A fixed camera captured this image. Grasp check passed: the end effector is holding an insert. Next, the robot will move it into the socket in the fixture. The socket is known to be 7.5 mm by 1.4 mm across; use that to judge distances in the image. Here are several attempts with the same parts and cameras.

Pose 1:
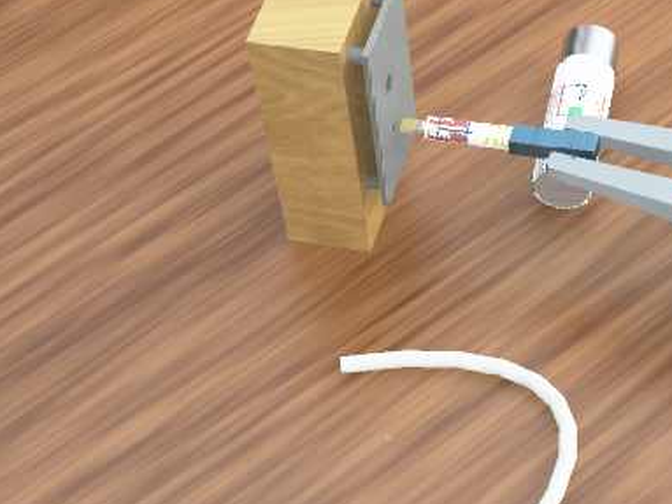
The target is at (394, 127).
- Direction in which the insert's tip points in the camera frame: [-0.95, -0.18, 0.27]

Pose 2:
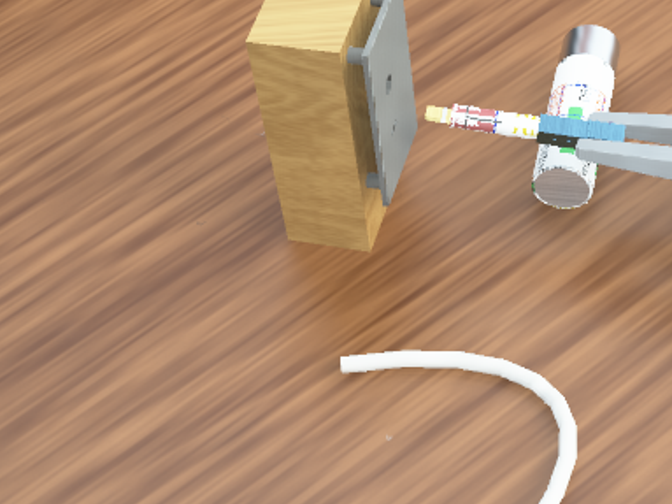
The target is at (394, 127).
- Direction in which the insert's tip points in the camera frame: [-0.99, -0.15, 0.04]

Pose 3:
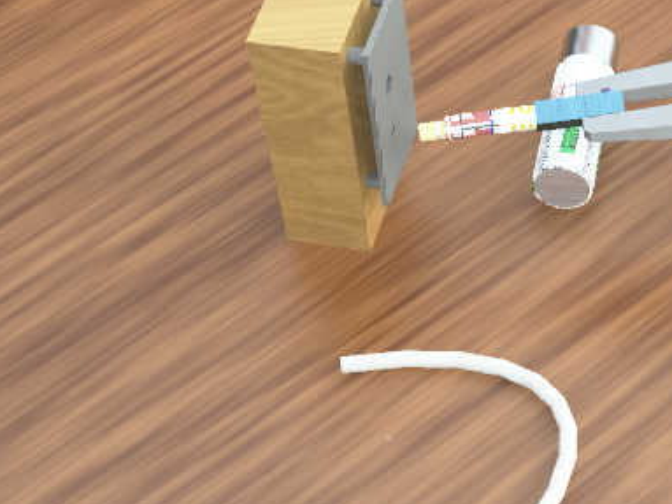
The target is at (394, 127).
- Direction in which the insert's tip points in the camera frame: [-0.99, 0.12, 0.02]

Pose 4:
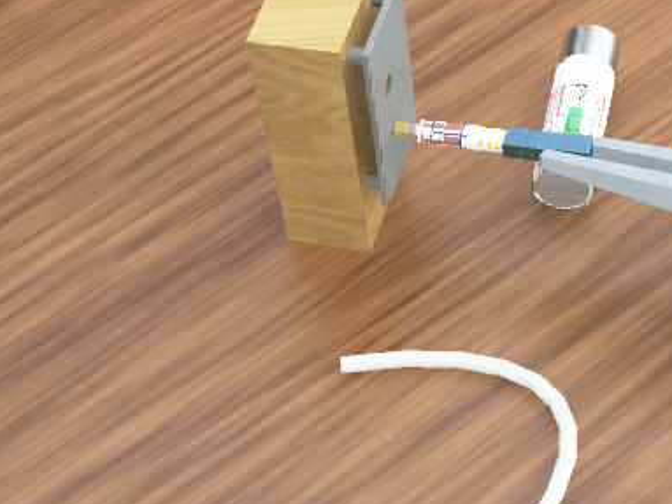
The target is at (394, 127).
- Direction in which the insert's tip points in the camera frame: [-0.96, -0.17, 0.23]

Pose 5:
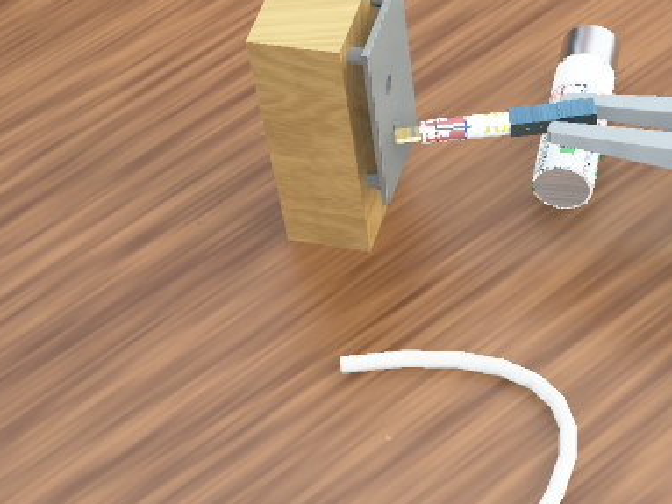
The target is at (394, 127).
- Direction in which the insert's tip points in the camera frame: [-0.99, 0.10, 0.05]

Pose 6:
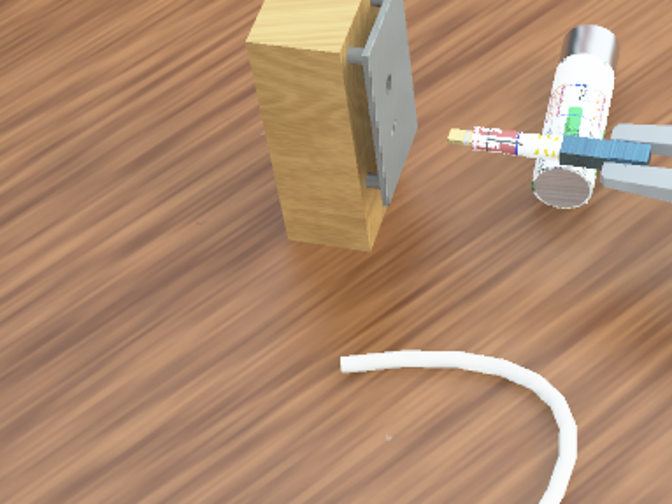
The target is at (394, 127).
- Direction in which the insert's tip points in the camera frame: [-0.96, -0.17, 0.23]

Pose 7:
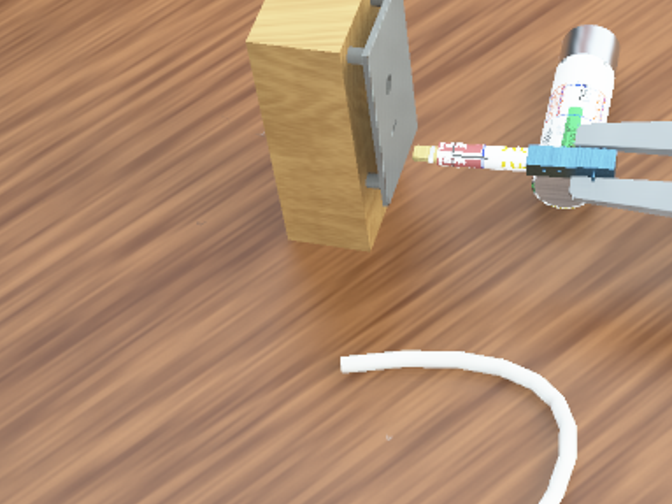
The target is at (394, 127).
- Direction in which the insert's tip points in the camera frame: [-0.98, -0.10, 0.19]

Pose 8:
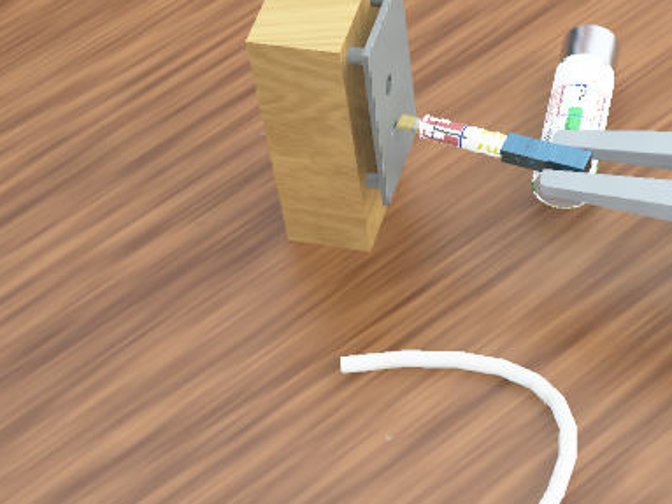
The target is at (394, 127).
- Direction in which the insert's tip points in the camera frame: [-0.91, -0.29, 0.30]
